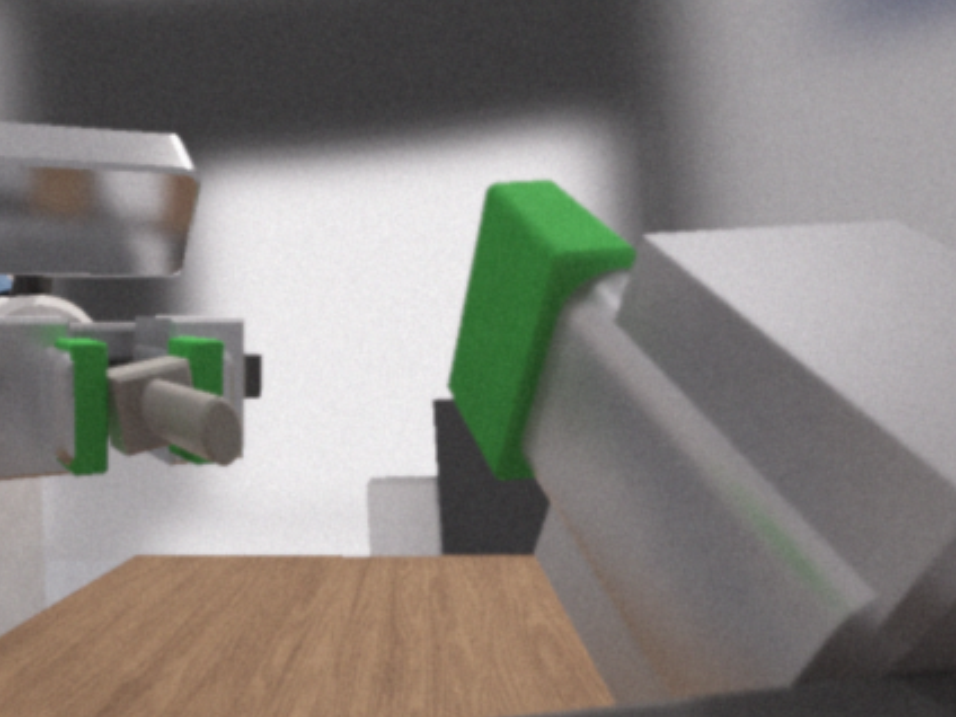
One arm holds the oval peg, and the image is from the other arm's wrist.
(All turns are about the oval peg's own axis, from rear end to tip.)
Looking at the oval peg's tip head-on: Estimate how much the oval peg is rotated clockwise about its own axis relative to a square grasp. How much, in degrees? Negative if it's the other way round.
-11

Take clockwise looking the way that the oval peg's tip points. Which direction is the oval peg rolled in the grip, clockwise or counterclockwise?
clockwise

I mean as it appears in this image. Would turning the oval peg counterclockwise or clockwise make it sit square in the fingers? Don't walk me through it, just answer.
clockwise

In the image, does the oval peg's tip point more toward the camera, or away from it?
toward
